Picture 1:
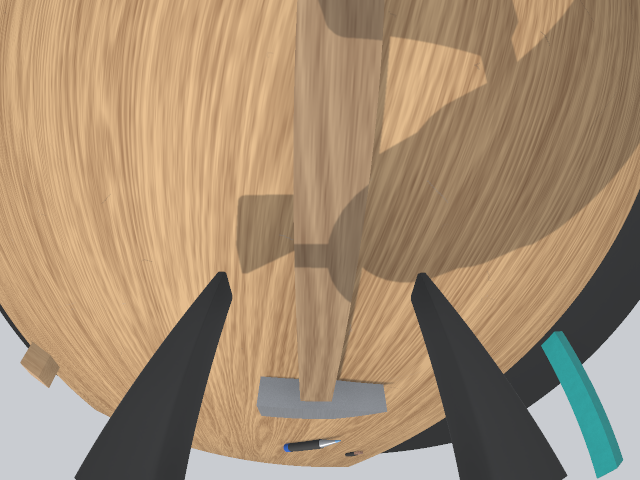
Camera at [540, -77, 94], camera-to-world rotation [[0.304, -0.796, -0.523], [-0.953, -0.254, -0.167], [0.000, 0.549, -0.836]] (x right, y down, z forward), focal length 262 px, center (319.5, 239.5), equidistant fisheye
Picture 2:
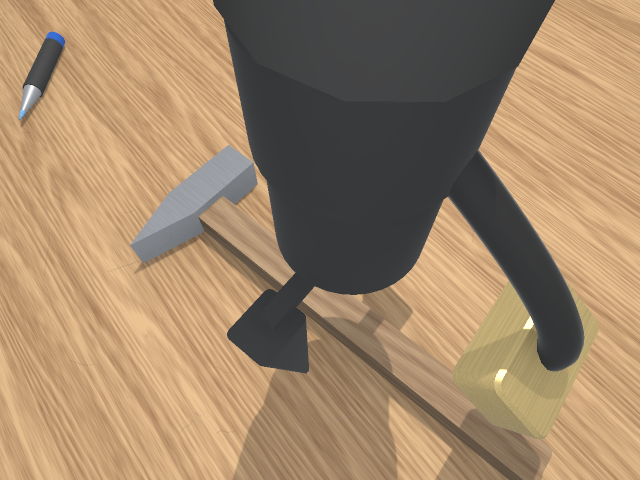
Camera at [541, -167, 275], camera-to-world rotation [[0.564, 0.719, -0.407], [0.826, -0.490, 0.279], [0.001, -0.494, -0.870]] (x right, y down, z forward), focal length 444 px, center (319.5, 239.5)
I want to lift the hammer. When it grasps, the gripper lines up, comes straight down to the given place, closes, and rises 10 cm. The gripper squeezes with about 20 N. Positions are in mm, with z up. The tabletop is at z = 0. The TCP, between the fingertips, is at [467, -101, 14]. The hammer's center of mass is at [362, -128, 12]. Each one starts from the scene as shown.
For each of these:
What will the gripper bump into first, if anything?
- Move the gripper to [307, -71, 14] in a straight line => The hammer
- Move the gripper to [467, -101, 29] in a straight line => Nothing
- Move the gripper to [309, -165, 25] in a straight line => The hammer
